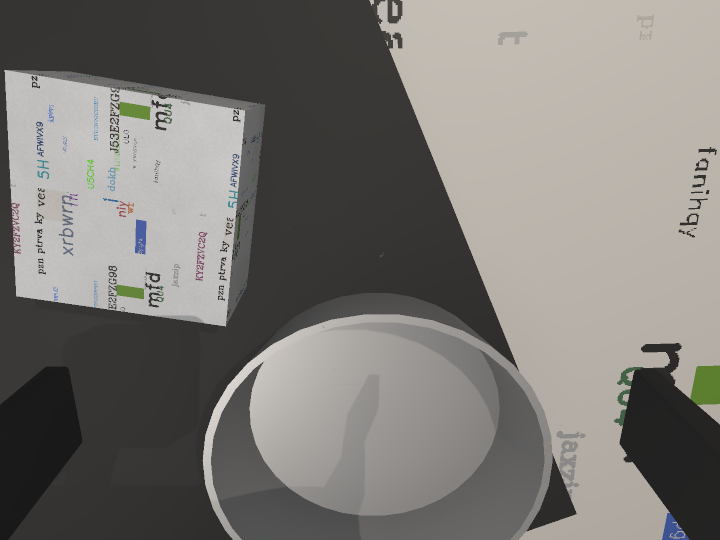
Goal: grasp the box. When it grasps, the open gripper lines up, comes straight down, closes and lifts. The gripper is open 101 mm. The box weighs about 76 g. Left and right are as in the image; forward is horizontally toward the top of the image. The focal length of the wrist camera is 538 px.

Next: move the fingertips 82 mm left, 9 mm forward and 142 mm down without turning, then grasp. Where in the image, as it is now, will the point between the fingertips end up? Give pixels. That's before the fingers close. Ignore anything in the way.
(161, 198)

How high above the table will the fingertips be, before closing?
13 mm

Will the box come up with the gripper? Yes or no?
Yes
